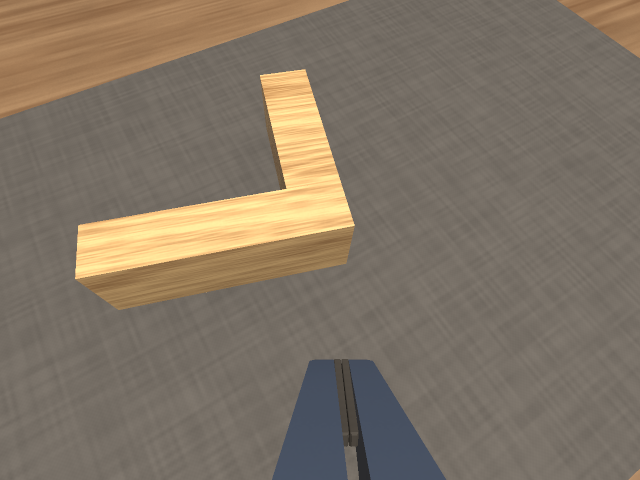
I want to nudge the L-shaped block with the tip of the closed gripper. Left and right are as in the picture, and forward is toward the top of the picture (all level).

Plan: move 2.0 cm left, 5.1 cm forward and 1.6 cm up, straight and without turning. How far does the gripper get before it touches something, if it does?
About 3.5 cm

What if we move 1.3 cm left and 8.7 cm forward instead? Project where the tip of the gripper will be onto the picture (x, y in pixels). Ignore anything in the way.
(303, 139)

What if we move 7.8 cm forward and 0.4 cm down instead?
(335, 164)
